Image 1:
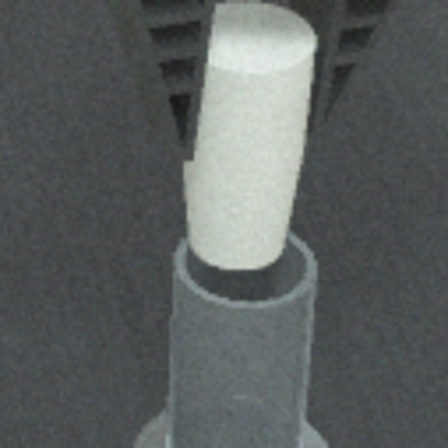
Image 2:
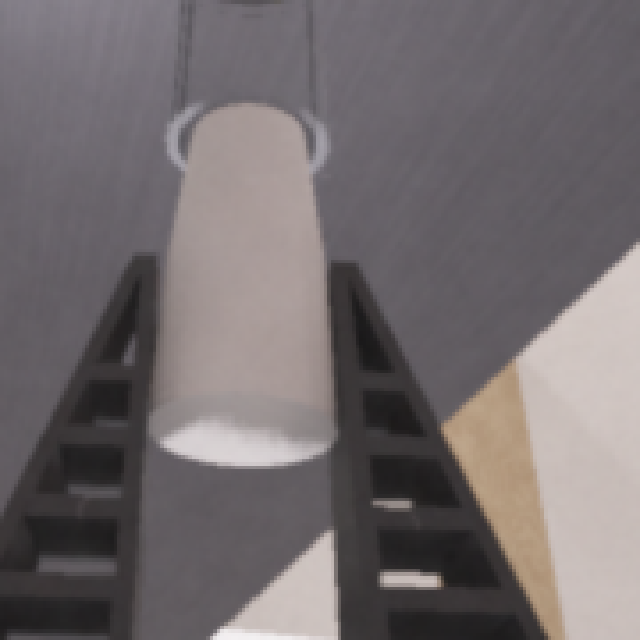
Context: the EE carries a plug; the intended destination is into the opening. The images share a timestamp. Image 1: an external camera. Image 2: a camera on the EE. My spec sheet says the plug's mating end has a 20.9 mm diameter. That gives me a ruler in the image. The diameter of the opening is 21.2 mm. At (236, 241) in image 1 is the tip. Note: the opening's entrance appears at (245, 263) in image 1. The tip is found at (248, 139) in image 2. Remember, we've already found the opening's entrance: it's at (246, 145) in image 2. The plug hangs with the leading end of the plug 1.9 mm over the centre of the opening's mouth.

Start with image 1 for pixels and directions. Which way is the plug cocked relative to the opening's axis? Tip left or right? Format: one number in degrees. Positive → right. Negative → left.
0
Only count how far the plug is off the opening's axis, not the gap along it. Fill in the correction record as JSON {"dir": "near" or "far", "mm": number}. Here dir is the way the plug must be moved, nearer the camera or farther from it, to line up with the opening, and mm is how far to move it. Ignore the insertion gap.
{"dir": "near", "mm": 3.7}
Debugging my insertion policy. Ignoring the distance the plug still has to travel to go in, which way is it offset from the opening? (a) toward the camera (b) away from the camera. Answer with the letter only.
b
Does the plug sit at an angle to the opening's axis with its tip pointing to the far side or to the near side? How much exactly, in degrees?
0 degrees
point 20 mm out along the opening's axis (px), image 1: (251, 170)
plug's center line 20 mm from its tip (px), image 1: (242, 147)
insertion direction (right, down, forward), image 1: [0.00, 0.87, 0.49]
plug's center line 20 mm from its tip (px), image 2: (245, 259)
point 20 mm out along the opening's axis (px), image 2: (243, 262)
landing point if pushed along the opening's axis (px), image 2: (248, 129)
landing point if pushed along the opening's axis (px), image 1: (235, 249)
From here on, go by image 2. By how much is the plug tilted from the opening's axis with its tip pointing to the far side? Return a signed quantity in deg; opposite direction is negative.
0
